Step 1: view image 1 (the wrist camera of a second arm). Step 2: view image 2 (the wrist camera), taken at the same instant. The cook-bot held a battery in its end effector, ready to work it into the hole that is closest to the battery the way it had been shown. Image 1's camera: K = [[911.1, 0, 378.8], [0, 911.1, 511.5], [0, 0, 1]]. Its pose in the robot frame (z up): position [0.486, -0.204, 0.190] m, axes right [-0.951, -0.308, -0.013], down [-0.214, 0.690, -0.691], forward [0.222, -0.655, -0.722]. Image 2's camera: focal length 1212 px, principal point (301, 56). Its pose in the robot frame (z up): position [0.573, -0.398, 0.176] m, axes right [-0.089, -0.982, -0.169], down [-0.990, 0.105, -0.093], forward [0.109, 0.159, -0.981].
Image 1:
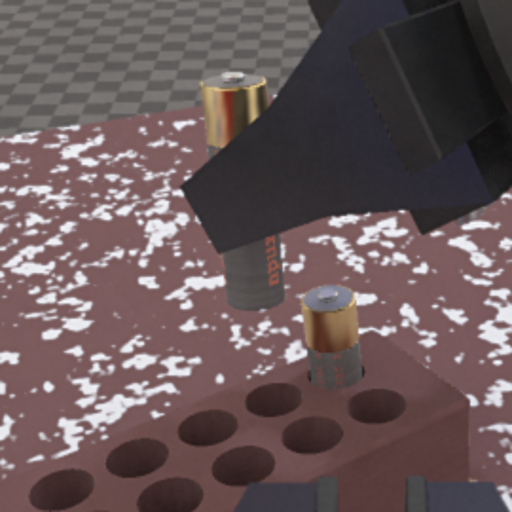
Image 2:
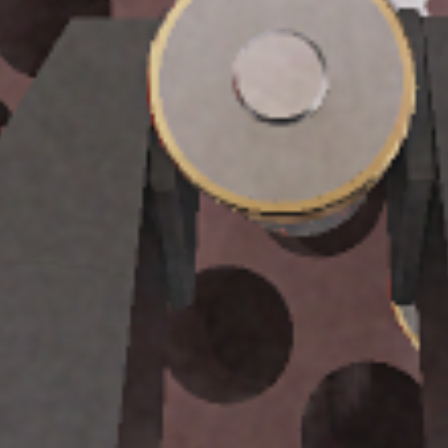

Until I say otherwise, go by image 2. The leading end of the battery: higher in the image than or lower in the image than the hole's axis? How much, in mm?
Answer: Higher, 1.3 mm
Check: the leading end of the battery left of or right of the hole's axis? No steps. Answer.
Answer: Right
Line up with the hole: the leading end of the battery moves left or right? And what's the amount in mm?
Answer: Left, 1.5 mm
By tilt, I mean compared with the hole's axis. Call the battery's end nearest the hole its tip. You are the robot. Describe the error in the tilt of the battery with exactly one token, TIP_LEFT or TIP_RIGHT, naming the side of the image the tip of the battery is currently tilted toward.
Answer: TIP_LEFT
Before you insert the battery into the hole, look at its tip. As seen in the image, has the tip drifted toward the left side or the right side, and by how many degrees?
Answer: The left side, 6 degrees
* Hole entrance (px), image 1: (274, 399)
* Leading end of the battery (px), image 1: (256, 300)
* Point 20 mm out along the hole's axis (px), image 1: (263, 334)
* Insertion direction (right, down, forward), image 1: [0.06, 0.74, 0.67]
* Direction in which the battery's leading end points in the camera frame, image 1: [0.02, 0.80, 0.60]
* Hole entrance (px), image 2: (318, 189)
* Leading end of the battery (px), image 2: (299, 158)
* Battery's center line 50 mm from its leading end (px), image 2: (280, 79)
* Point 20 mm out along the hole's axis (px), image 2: (295, 178)
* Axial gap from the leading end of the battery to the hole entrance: 28.7 mm
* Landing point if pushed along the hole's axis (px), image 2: (330, 178)
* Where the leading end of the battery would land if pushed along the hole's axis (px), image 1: (272, 395)
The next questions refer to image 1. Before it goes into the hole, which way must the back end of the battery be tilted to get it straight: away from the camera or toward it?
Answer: The back end must be tilted 5° toward the camera.
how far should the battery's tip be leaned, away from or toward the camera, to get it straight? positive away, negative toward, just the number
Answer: +5°
